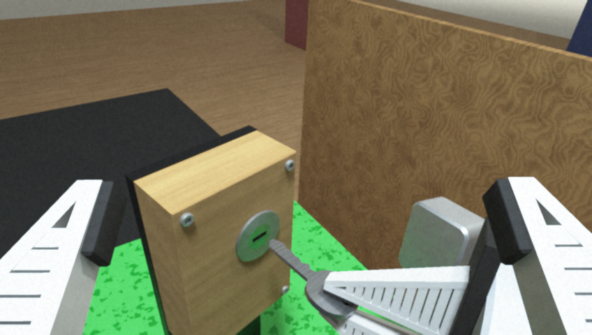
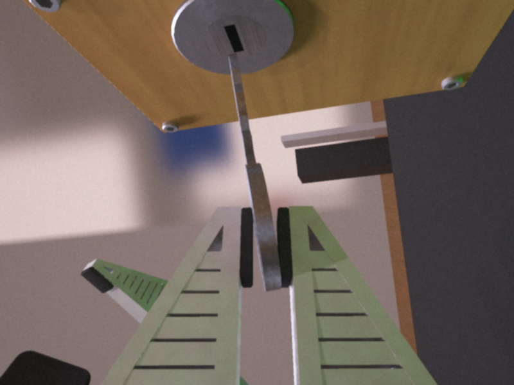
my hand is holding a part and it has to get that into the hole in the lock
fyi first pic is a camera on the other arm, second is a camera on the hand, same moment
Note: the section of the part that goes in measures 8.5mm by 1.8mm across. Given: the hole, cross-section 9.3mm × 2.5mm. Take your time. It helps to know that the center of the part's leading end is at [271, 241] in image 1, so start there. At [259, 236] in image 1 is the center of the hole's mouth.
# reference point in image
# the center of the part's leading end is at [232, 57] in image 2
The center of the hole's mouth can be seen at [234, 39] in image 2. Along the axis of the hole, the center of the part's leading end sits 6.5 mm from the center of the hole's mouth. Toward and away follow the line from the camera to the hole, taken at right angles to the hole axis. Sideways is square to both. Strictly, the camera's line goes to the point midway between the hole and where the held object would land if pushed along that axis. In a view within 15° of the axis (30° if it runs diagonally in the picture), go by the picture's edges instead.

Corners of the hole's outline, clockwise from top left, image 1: [252, 239], [266, 230], [266, 234], [252, 243]
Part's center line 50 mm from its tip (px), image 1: [350, 308]
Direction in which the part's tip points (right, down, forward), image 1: [-0.72, -0.49, 0.50]
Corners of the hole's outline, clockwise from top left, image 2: [223, 26], [234, 24], [244, 50], [234, 52]
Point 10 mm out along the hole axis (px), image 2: [236, 75]
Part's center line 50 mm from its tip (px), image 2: [271, 280]
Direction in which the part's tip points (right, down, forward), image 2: [-0.16, -0.94, 0.29]
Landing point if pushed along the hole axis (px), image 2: [231, 33]
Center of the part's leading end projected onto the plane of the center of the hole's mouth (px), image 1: [262, 234]

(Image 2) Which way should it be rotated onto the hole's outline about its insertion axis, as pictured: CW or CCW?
CCW

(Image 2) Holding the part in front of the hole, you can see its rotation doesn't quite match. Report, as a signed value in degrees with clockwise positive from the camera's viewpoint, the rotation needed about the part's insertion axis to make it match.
-11.4 degrees

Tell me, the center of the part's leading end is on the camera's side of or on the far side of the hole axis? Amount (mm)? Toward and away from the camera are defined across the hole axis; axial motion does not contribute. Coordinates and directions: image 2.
Camera's side, 1.9 mm

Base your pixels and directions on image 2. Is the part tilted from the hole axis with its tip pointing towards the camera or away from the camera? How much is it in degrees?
Away, 1.4°

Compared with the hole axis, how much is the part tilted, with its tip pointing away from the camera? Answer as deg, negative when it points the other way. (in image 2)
1.4

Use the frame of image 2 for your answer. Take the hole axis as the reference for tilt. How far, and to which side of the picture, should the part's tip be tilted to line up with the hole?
5.8° to the right

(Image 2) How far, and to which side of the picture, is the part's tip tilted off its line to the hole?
5.8° to the left

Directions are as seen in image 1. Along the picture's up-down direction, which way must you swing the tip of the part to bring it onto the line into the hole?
Downward

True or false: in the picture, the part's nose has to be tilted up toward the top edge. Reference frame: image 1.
False
